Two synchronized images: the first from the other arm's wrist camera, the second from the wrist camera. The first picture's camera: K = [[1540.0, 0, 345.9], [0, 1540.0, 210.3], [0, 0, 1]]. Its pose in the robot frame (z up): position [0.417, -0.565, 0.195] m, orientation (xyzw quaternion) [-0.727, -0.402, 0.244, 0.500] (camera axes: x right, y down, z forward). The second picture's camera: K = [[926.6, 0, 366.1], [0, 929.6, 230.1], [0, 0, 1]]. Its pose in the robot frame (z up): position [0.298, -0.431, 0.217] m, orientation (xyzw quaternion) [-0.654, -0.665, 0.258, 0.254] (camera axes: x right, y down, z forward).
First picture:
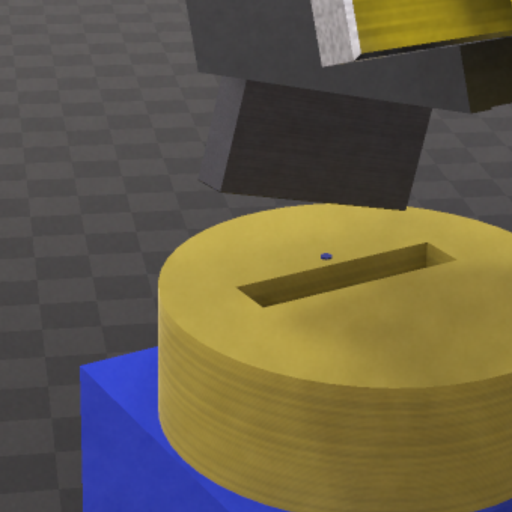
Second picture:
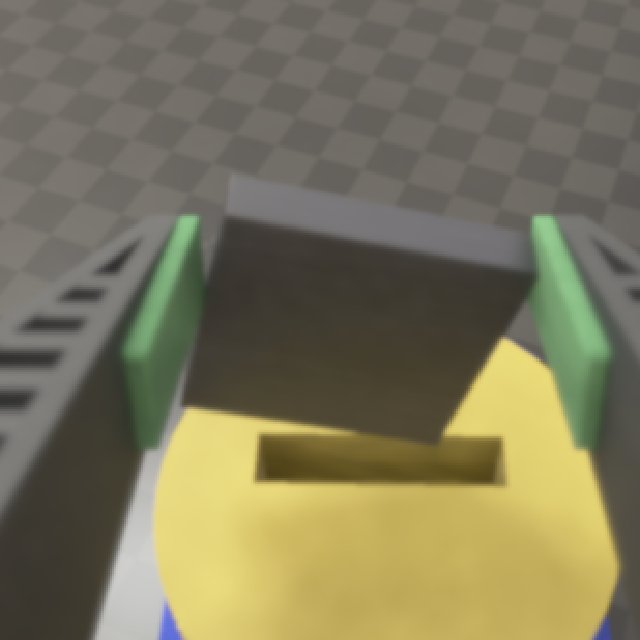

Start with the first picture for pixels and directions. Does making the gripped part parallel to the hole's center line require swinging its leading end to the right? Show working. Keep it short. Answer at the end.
Leading end at [305, 196]
10 mm back along its center line: [320, 135]
If it were straight, that would be at [307, 137]
The difference has a component of 12.4 px to the right
At about 6.39 px/mm, that's 12.4 / 6.39 = 1.9 mm
Its top leans asin(1.9 / 10) = 11° that way, so its leading end points to the left
So: yes
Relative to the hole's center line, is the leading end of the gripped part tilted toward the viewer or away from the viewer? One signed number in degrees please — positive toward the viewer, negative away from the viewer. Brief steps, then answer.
If it were straight, the gripped part would be seen about 68° from end-on
It's seen about 79° from end-on
Its top leans 79 - 68 = 11° away from the viewer, so its leading end points toward the viewer
So: 11
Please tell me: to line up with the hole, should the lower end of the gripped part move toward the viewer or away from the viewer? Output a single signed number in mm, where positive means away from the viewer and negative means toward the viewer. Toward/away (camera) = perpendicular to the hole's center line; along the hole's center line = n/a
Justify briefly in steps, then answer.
The first picture: leading end at [305, 196], hole at [349, 273]
The second picture: leading end at [312, 407], hole at [380, 459]
Let g be the gap along the axis, d the offset away from the first picture's camera, and s the offset to the right in the first picture
s ≈ -7.7 mm
In the first picture it looks 11.8 mm out along the axis: 0.91 g + 0.42 d + 0.01 s = 11.8
In the second picture it looks -9.8 mm across the axis (right is positive): 0.55 d + 0.83 s = -9.8
Solving: g = 15.9 mm, d = -6.2 mm
So: 6.2
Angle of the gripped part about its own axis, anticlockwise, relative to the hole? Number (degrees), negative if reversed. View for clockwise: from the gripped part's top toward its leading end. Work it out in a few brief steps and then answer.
Across its leading end, its midline runs from [208, 186] to [393, 205]
Matched to the hole, that would run from [207, 186] to [394, 206]
So it's rolled about 1° anticlockwise
So: 1
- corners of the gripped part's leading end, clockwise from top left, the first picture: [197, 180], [381, 199], [405, 211], [219, 192]
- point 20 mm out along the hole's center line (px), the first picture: [355, 160]
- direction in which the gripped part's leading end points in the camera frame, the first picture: [-0.24, 0.95, 0.19]
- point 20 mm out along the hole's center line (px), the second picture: [382, 388]
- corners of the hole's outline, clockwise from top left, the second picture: [258, 432], [503, 436], [508, 486], [253, 483]
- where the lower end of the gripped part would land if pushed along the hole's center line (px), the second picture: [316, 462]
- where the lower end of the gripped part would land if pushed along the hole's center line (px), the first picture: [301, 286]
